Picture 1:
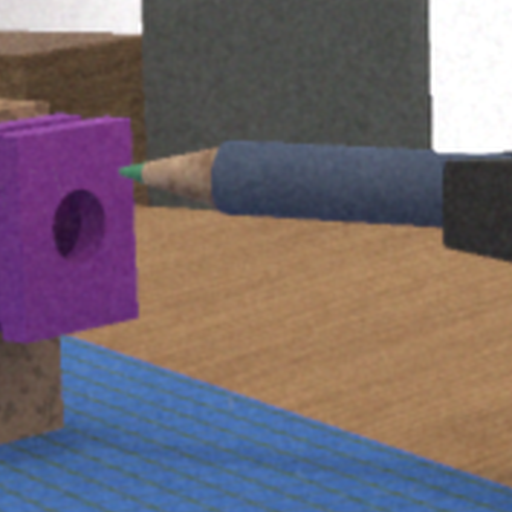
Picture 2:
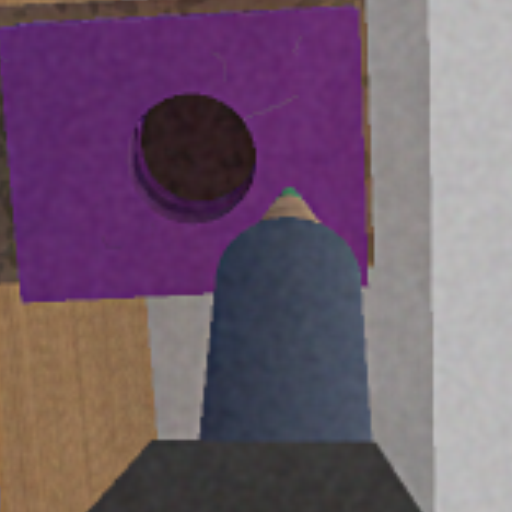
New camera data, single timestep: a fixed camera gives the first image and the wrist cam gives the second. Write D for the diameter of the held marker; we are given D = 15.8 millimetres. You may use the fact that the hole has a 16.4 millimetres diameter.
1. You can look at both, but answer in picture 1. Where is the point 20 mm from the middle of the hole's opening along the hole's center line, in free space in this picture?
(146, 233)

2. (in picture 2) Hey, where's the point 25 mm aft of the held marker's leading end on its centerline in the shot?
(288, 281)

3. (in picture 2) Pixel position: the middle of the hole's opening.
(191, 159)

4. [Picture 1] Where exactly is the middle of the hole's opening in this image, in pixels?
(79, 226)

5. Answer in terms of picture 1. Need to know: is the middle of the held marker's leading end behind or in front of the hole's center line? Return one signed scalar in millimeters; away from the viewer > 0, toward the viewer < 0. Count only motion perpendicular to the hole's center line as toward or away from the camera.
+1.2

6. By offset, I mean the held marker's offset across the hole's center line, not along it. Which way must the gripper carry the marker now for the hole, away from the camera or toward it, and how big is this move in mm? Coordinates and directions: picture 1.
Toward the camera, 1.2 mm.

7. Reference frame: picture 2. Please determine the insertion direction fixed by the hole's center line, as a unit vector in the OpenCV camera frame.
[0.02, -0.27, 0.96]

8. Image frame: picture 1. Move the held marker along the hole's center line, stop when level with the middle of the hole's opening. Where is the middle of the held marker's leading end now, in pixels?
(88, 169)

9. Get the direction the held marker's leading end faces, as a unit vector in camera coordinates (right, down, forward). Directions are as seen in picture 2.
[0.03, -0.51, 0.86]

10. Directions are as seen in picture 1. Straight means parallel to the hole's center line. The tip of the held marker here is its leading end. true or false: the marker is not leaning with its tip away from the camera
true

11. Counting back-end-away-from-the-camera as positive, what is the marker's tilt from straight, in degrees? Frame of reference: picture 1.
15 degrees

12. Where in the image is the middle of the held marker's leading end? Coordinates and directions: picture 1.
(121, 171)

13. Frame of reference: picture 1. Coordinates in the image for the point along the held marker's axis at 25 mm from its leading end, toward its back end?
(225, 177)

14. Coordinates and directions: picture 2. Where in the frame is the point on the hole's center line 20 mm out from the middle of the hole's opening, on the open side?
(182, 178)

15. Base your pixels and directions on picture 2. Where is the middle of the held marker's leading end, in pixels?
(289, 193)

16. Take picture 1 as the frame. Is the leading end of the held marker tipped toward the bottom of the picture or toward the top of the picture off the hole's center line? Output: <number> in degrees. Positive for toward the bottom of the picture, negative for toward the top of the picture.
+2

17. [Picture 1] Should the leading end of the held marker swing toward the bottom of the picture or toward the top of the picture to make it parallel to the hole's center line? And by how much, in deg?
2 degrees up

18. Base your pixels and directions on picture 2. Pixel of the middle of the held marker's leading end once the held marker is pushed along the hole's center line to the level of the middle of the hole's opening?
(289, 183)
